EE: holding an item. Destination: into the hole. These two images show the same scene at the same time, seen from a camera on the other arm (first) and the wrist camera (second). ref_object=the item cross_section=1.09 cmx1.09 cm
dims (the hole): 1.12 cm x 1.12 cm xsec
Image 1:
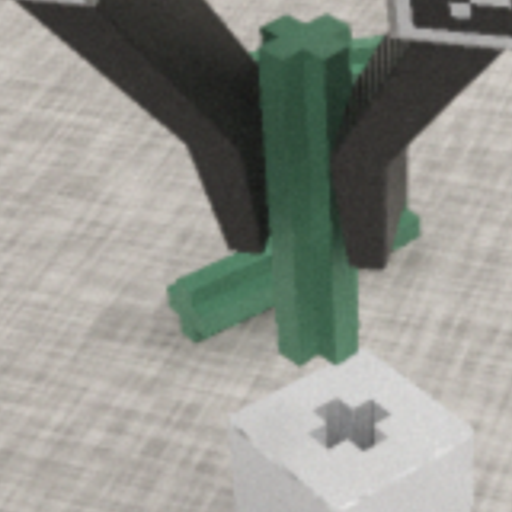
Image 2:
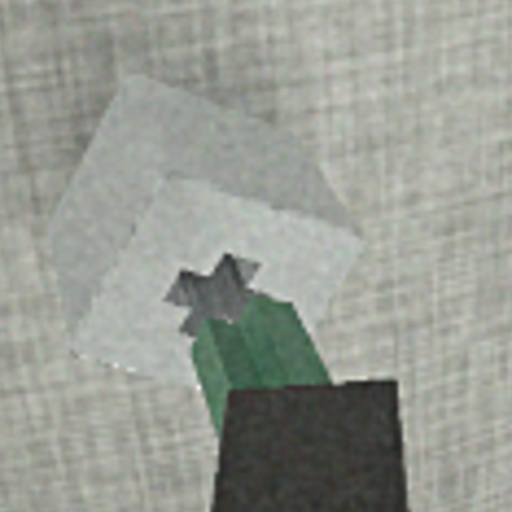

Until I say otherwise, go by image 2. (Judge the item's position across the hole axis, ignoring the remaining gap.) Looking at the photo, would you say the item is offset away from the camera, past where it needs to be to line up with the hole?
No
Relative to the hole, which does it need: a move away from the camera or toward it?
away
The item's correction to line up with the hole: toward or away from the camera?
Away
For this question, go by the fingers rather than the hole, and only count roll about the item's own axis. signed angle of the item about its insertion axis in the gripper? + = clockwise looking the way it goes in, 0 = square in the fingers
+31°
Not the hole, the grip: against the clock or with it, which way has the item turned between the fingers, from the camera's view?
with
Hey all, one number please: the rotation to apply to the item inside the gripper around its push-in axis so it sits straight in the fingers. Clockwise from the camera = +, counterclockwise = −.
-31°
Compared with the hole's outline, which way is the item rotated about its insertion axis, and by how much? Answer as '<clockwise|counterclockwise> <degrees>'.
counterclockwise 5
